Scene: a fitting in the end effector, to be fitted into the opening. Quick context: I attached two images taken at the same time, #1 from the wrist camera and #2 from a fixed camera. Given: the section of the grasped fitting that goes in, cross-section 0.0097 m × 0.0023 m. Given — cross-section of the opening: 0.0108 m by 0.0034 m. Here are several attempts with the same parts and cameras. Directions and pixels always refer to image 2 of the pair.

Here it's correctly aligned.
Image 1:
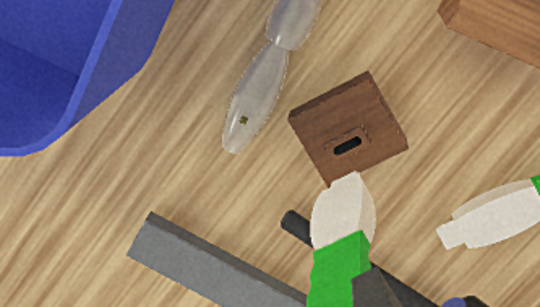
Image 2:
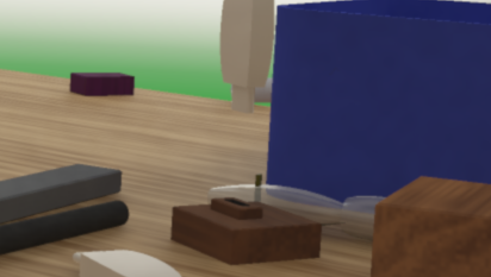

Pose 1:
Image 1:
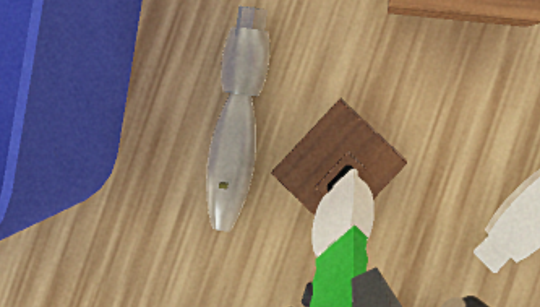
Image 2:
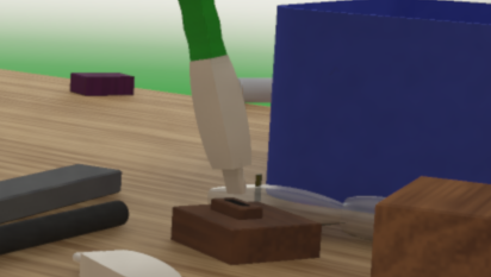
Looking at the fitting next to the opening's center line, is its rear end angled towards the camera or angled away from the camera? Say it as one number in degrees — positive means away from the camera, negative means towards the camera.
2.8

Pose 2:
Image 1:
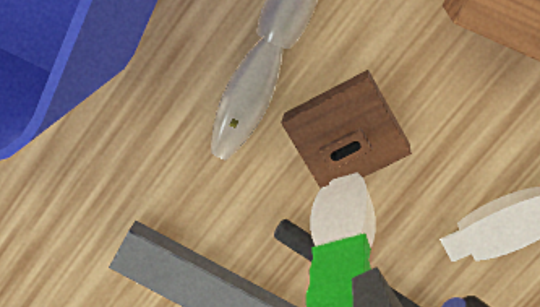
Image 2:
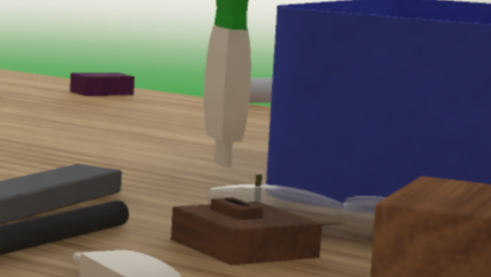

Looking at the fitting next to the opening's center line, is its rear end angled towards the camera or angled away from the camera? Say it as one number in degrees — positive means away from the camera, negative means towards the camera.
0.0
